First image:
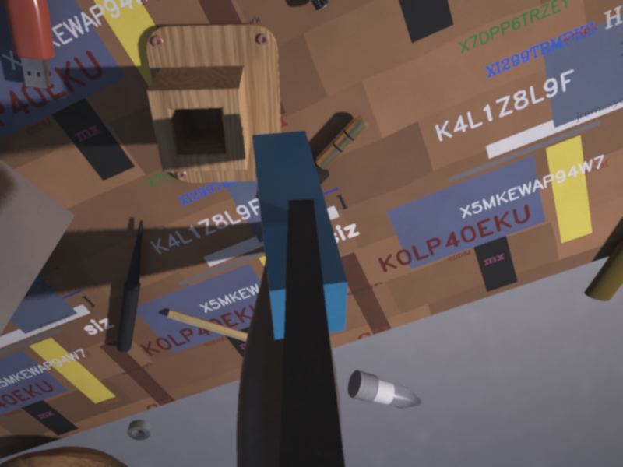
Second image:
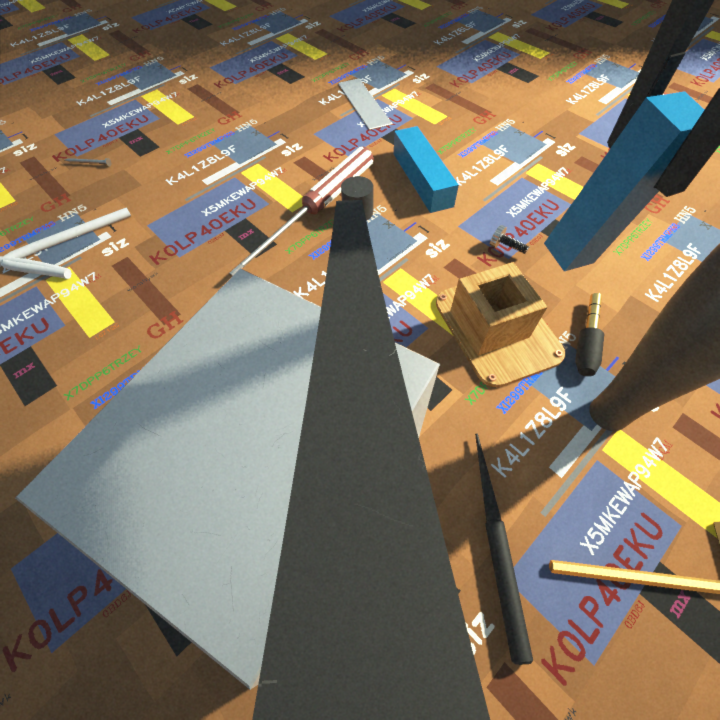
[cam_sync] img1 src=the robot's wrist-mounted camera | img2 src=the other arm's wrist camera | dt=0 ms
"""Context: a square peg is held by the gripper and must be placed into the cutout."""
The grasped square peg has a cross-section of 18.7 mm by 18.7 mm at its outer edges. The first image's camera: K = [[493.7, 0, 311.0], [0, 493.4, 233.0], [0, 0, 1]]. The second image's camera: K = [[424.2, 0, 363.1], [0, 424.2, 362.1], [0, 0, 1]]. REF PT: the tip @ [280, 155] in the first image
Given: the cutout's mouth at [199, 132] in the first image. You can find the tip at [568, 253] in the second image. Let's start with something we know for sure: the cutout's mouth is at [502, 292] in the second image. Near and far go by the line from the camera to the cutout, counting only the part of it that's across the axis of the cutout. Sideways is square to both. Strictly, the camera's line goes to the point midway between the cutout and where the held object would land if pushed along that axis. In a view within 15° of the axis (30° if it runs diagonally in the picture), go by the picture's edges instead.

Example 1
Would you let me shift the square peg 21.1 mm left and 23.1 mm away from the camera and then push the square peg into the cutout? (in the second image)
No. That move goes the wrong way. Swing the square peg's tail end 8 deg left, pivoting on its tip. Move the square peg 21.1 mm left and 23.1 mm toward the camera. Then push it straight in.
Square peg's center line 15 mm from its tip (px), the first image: [284, 179]
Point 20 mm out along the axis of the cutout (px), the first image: [191, 156]
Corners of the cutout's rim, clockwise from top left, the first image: [170, 110], [220, 108], [226, 154], [178, 155]
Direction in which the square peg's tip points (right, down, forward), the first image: [-0.15, -0.65, 0.75]
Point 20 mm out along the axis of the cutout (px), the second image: [513, 265]
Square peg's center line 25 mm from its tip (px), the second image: [598, 215]
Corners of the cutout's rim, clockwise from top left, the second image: [477, 284], [508, 274], [527, 300], [495, 310]
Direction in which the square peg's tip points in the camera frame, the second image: [-0.11, 0.45, 0.89]
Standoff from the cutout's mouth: 18.3 mm
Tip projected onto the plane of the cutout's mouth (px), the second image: [554, 278]
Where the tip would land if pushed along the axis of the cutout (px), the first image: [280, 134]
